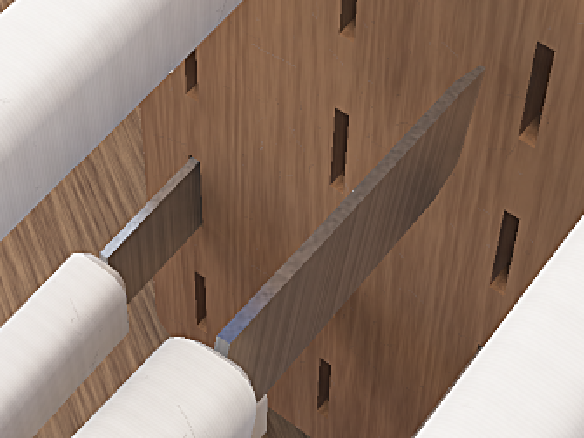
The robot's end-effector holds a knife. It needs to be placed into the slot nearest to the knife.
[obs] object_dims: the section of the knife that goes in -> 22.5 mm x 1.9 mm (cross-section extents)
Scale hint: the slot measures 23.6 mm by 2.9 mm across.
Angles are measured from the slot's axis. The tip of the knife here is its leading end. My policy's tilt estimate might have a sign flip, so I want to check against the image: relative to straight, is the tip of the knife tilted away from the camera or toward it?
The tip is tilted away from the camera.

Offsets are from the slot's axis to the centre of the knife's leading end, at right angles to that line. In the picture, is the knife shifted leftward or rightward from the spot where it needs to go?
It's shifted leftward.

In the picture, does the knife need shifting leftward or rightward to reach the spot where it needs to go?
It needs shifting rightward.

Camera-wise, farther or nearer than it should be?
Farther
